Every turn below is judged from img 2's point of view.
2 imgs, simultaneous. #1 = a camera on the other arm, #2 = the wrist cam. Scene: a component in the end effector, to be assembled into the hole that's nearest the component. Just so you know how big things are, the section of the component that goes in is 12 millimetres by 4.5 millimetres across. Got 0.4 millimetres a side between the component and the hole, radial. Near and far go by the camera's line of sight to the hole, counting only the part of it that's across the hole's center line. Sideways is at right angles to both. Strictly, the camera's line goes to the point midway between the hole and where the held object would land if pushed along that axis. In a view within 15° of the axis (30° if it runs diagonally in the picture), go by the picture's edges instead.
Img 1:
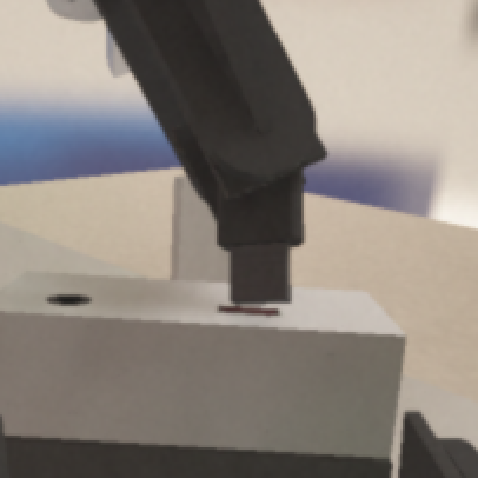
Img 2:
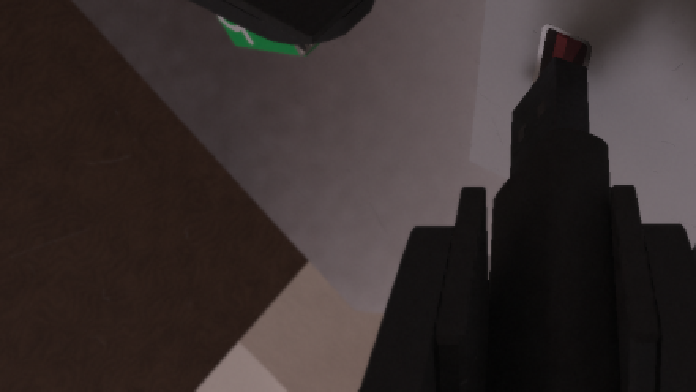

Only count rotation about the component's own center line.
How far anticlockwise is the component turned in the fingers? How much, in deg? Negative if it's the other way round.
-27.2
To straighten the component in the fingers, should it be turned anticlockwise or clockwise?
Anticlockwise
